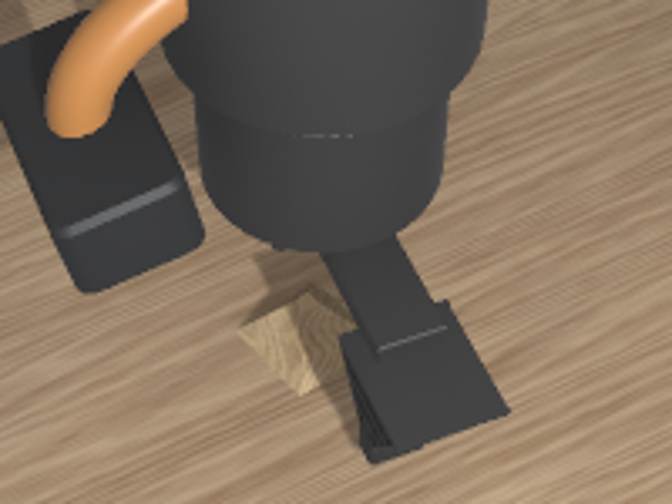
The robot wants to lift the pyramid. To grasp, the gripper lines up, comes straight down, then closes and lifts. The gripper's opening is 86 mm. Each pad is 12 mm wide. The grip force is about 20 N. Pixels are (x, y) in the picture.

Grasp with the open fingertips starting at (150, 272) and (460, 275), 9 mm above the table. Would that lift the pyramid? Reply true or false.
false
